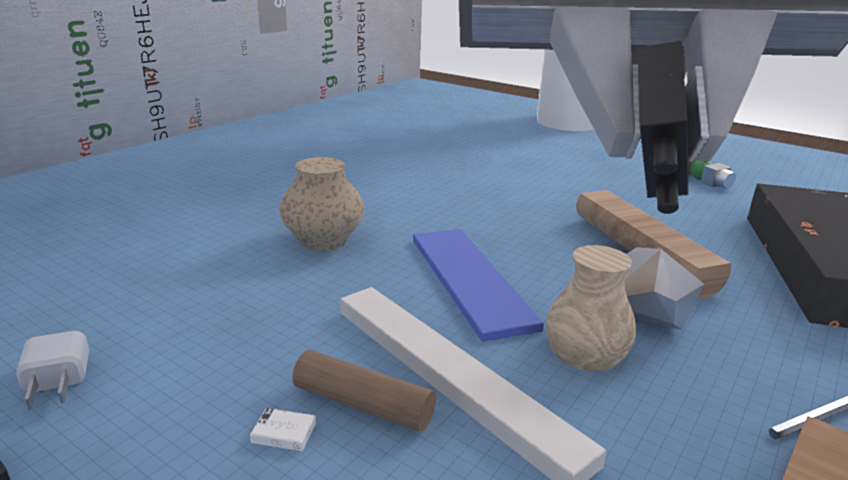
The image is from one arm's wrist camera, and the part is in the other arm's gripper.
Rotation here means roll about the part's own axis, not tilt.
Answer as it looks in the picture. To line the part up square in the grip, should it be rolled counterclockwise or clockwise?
clockwise

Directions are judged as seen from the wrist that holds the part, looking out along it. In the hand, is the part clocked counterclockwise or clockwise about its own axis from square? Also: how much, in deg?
17° clockwise

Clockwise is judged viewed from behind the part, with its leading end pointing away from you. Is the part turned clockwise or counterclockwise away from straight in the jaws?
clockwise

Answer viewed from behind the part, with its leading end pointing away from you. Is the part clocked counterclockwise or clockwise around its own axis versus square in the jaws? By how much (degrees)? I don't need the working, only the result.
17° clockwise

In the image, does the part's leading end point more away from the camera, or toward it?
toward
